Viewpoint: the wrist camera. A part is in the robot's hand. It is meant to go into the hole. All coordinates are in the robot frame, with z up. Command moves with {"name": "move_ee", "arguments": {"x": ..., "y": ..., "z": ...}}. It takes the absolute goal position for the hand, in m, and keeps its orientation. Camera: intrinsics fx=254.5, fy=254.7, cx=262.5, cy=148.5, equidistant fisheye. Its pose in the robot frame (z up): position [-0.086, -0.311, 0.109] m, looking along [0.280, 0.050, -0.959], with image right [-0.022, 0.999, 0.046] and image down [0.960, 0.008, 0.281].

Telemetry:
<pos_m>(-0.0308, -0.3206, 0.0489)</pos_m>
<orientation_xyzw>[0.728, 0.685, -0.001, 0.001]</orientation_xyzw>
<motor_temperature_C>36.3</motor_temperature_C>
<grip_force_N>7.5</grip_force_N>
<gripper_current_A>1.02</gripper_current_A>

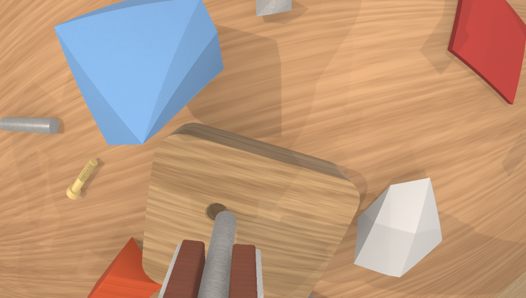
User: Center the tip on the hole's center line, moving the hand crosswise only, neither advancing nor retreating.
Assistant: {"name": "move_ee", "arguments": {"x": -0.0323, "y": -0.3242, "z": 0.0489}}
